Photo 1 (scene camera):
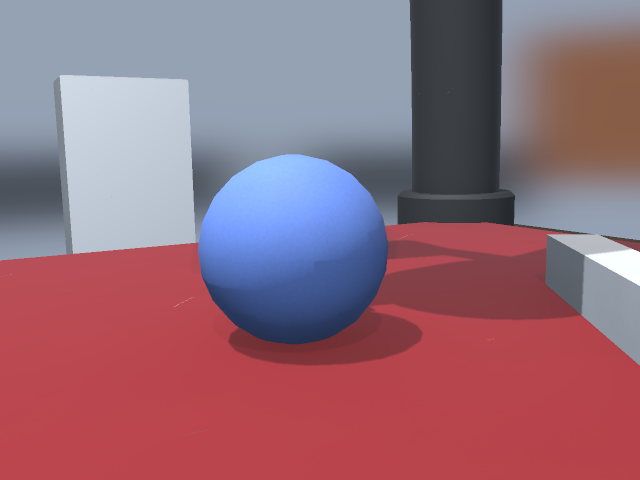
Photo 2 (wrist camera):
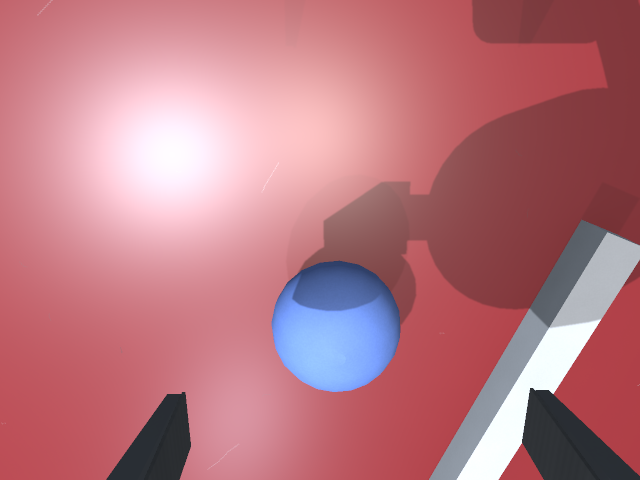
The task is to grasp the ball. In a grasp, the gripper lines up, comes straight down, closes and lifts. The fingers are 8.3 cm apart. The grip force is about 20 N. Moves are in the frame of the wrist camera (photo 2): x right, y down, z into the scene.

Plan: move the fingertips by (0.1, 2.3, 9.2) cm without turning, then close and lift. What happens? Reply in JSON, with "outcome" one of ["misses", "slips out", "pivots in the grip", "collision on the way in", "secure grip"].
{"outcome": "slips out"}

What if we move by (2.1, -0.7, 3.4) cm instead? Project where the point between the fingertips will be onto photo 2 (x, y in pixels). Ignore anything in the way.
(413, 354)

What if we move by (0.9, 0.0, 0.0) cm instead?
(392, 417)

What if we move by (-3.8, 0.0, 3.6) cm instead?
(229, 375)
